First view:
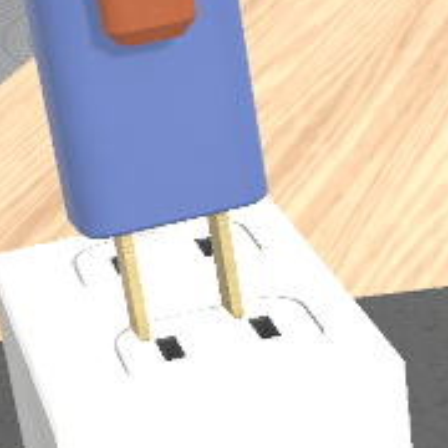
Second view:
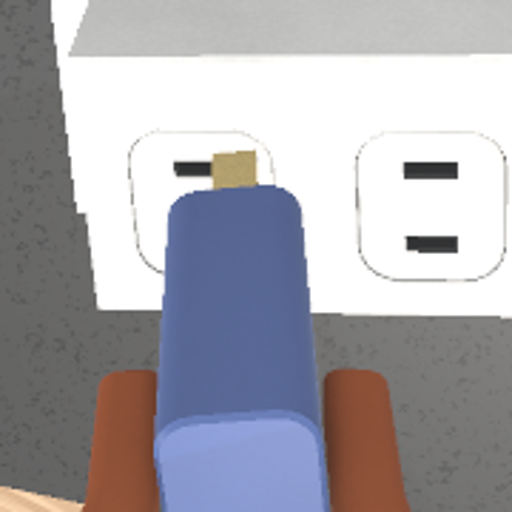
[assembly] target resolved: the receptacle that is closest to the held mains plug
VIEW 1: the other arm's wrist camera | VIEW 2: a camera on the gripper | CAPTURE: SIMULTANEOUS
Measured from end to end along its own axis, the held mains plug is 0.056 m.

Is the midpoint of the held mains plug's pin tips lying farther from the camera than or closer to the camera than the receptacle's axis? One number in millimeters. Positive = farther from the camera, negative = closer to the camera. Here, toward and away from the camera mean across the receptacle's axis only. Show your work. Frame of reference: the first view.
The first view: tip at x=187, y=324, receptacle at x=217, y=337
The second view: tip at x=238, y=192, receptacle at x=203, y=205
Let g be the gap along the axis, d the offset away from the first view's camera, and s the offset to the right in the first view
s ≈ -3.6 mm
In the first view it looks 2.3 mm out along the axis: 0.92 g + 0.39 d = 2.3
In the second view it looks 4.6 mm across the axis (right is positive): 1.0 d + 0.05 s = 4.6
Solving: g = 0.5 mm, d = 4.8 mm
So: 4.8

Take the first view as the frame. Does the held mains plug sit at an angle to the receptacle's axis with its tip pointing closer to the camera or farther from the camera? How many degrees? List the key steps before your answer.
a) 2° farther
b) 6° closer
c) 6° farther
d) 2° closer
If it were straight, the held mains plug would be seen about 67° from end-on
It's seen about 73° from end-on
Its back end leans 73 - 67 = 6° farther from the camera, so its tip points closer to the camera
So: b

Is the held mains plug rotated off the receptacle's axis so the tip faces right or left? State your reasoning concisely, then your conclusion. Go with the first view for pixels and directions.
Tip at x=187, y=324
30 mm back along its center line: x=147, y=96
If it were straight, that would be at x=154, y=101
The difference has a component of 6.5 px left
At about 8.03 px/mm, that's 6.5 / 8.03 = 0.8 mm
Its back end leans asin(0.8 / 30) = 2° that way, so its tip points right
So: Right
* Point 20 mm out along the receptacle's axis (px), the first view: x=196, y=190
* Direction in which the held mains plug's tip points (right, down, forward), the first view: [0.17, 0.88, 0.44]
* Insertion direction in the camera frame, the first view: [0.14, 0.84, 0.53]
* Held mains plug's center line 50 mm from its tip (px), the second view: x=244, y=467
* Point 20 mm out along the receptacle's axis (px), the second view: x=186, y=300
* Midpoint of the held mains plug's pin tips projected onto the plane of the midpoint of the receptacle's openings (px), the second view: x=238, y=190
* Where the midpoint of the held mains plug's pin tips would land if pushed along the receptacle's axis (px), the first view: x=188, y=327

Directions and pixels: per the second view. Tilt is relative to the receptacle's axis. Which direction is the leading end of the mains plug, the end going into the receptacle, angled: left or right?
left

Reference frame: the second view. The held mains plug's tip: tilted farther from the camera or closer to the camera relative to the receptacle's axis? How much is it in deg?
Farther, 2°
